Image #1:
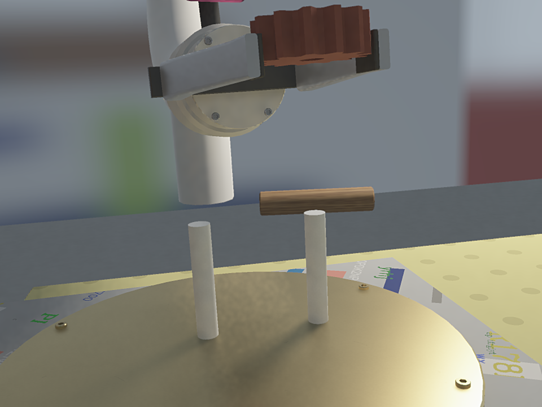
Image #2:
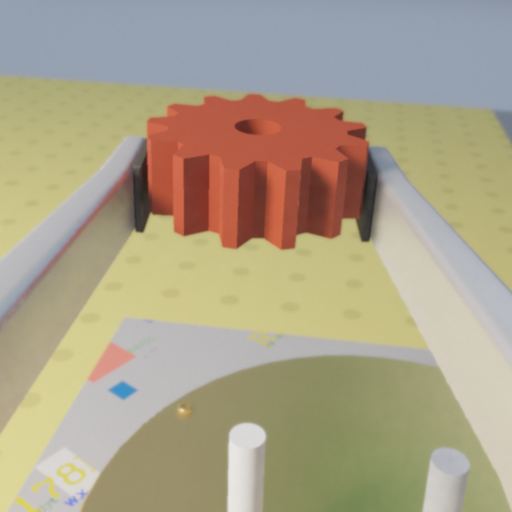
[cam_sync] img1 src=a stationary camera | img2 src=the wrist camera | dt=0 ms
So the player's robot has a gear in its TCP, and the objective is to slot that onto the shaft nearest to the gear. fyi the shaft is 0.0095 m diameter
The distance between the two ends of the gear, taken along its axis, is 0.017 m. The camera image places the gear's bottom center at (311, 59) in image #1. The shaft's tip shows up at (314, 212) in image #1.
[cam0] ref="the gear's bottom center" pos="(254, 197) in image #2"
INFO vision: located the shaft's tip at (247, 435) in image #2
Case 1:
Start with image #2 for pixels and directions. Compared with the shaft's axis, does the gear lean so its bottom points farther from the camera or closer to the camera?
farther

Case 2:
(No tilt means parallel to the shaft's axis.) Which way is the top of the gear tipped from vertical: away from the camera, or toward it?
toward

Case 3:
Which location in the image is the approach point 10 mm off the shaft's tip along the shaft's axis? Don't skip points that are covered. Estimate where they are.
(248, 404)

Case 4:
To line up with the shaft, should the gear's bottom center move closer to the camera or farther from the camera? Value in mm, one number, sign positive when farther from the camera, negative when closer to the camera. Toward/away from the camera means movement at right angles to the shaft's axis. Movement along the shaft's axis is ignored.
-2.6

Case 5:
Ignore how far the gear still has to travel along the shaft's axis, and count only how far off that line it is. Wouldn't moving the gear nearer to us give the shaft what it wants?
Yes

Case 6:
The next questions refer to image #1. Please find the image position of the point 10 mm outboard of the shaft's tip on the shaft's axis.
(313, 190)

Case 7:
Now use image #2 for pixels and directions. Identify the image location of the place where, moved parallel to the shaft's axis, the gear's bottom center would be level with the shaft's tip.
(248, 428)

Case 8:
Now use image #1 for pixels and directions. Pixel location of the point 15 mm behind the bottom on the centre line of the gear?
(309, 22)

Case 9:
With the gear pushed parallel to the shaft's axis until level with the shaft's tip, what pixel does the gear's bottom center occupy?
(316, 213)

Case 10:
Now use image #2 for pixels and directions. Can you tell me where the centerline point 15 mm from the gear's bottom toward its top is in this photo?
(257, 136)
